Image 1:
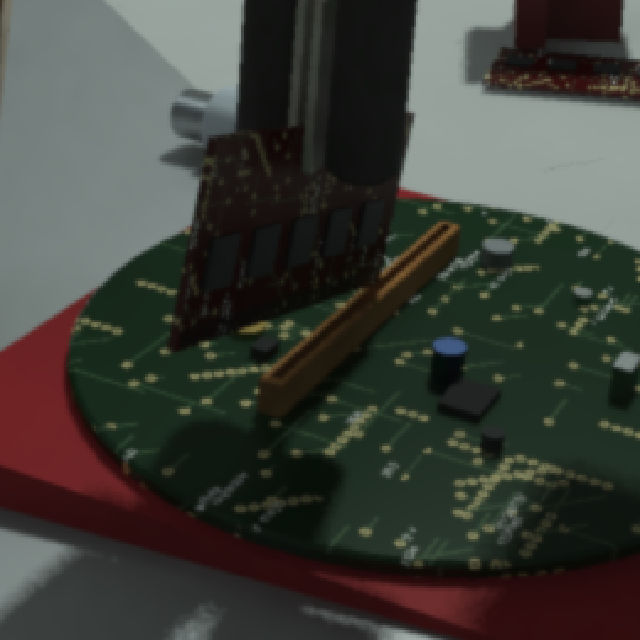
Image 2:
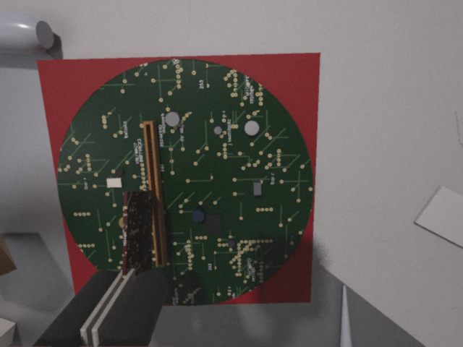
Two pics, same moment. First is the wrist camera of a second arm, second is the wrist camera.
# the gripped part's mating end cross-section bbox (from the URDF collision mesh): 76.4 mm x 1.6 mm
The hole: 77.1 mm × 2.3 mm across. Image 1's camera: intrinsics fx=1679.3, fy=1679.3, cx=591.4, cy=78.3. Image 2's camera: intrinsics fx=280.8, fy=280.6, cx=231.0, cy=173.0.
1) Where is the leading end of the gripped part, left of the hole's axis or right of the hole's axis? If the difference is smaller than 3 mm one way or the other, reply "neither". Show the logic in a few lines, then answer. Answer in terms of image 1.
Leading end at (285, 313), hole at (370, 293)
Gap along the axis ≈ 9.7 mm
Pushed straight in, it lands at (281, 359)
Its miss has a component of 82.7 px left
Scale that way ≈ 5.21 px/mm
Offset = 82.7 / 5.21 = 15.9 mm
Answer: Left
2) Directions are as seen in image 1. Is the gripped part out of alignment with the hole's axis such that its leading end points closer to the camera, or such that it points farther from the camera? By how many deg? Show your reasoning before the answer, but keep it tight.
If it were straight, the gripped part would be seen about 61° from end-on
It's seen about 74° from end-on
Its rear end leans 74 - 61 = 13° farther from the camera, so its leading end points closer to the camera
Answer: Closer, 13°
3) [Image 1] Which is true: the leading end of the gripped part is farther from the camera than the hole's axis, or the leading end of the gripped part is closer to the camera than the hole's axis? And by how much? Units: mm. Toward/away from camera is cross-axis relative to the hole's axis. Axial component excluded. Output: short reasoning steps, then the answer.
Image 1: leading end at (285, 313), hole at (370, 293)
Image 2: leading end at (150, 264), hole at (154, 198)
Let g be the gap along the axis, d the offset away from image 1's camera, and s the offset to the right in image 1
s ≈ -15.9 mm
In image 1 it looks -4.9 mm out along the axis: 0.88 g + 0.47 d + 0.01 s = -4.9
In image 2 it looks 20.8 mm across the axis (right is positive): -0.93 d + 0.35 s = 20.8
Solving: g = 9.8 mm, d = -28.3 mm
Answer: Closer, 28.3 mm
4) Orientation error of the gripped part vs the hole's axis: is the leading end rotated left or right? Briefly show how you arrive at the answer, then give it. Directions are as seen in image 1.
Leading end at (285, 313)
20 mm back along its center line: (306, 208)
If it were straight, that would be at (292, 214)
The difference has a component of 12.8 px right
At about 5.6 px/mm, that's 12.8 / 5.6 = 2.3 mm
Its rear end leans asin(2.3 / 20) = 7° that way, so its leading end points left
Answer: Left
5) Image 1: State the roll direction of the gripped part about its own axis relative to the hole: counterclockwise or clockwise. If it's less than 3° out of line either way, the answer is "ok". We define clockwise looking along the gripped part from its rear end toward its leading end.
ok
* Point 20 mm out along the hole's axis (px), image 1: (379, 203)
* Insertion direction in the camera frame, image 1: [-0.13, 0.93, 0.34]
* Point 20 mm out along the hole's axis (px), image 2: (142, 211)
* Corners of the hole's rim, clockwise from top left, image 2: (145, 126), (150, 126), (162, 263), (158, 263)
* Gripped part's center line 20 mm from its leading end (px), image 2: (137, 277)
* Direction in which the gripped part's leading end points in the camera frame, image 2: [0.00, 0.04, 1.00]
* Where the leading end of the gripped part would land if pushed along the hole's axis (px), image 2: (155, 254)
